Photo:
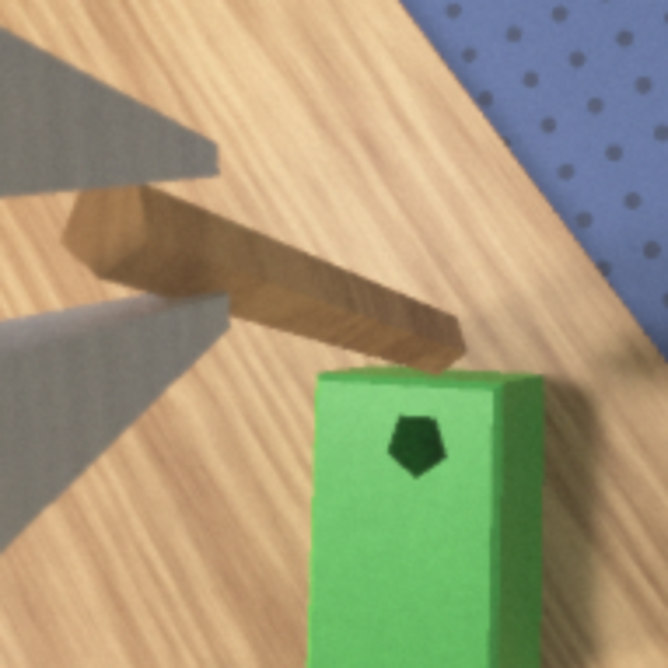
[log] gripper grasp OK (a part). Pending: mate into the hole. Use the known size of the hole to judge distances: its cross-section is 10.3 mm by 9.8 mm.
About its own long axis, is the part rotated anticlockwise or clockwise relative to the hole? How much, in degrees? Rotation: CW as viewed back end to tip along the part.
3 degrees anticlockwise

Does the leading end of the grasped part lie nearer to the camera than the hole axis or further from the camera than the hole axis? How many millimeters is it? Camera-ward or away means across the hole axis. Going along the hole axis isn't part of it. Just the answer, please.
13.3 mm nearer

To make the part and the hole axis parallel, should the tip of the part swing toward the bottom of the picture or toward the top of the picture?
Up

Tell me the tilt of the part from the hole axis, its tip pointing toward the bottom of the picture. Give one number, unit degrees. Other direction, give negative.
8

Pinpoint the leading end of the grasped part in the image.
(438, 343)

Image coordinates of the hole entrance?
(416, 444)

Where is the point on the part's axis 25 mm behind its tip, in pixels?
(372, 319)

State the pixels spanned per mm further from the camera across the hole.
5.9

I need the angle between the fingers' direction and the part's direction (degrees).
19

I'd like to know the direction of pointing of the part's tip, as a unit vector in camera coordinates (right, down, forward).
[0.37, 0.26, 0.89]

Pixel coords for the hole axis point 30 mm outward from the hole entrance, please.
(339, 468)

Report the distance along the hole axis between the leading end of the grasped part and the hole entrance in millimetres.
17.5 mm

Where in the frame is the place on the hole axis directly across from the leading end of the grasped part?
(374, 457)

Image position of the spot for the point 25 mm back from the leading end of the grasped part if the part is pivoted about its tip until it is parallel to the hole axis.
(372, 349)

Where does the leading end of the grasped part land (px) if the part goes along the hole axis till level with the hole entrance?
(475, 339)
